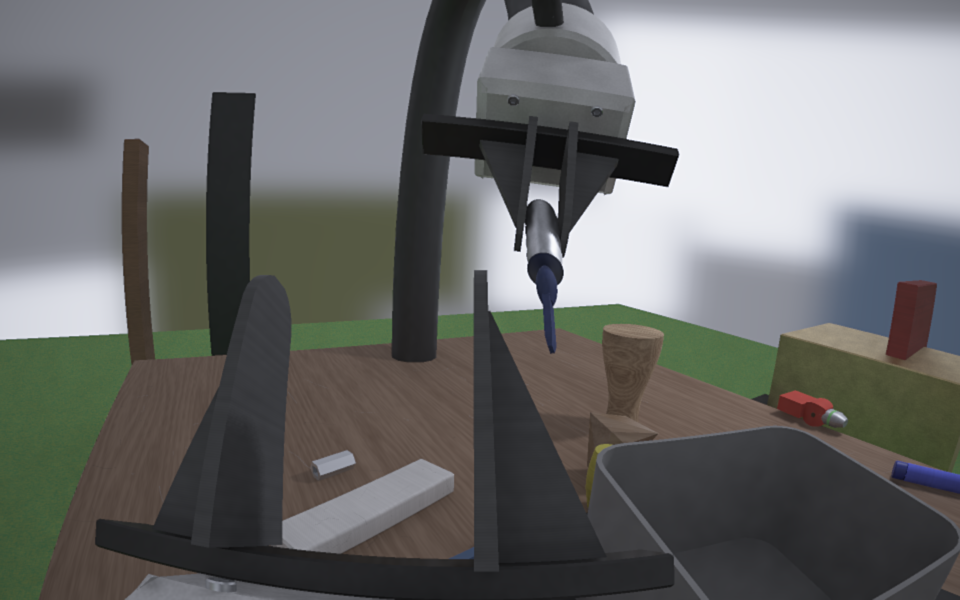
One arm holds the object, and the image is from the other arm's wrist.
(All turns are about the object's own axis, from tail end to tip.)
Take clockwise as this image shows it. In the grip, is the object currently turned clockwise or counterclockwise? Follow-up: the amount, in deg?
Counterclockwise, 19 degrees
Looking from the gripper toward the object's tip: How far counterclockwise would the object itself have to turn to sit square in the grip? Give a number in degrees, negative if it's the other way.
+19
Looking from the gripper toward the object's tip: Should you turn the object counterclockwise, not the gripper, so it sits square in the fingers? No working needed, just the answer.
Yes
